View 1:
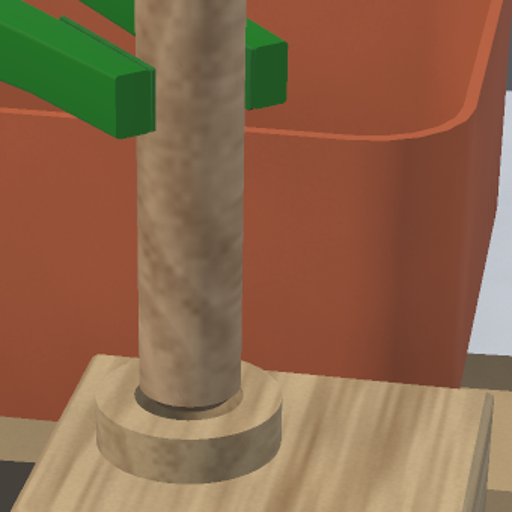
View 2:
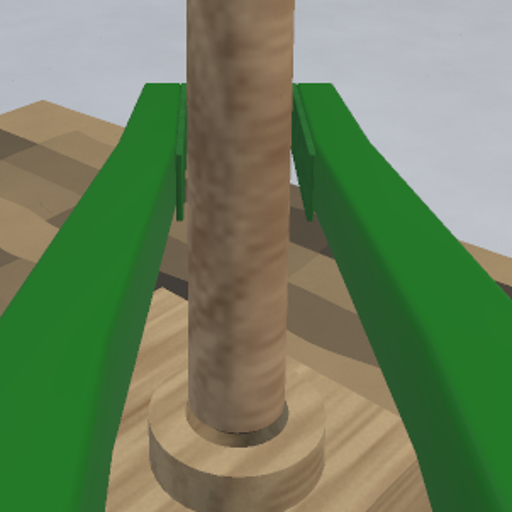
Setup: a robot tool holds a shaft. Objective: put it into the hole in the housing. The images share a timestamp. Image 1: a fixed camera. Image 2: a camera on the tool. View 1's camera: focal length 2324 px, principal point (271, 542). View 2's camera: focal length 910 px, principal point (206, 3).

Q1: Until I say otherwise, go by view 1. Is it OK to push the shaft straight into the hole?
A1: Yes. It's lined up and straight, so push it straight in.
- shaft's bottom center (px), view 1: (190, 394)
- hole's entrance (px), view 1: (188, 394)
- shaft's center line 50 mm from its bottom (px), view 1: (190, 101)
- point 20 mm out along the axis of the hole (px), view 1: (189, 282)
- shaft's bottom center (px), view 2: (236, 408)
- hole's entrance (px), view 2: (237, 410)
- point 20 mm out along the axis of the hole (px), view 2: (238, 307)
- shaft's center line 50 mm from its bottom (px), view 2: (239, 137)
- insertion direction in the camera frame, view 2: [0.00, 0.97, 0.25]
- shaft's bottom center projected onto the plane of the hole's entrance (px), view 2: (236, 409)
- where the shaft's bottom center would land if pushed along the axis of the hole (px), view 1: (190, 394)

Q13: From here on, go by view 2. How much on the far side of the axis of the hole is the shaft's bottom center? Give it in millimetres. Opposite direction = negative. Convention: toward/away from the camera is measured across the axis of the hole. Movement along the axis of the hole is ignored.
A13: 0.2
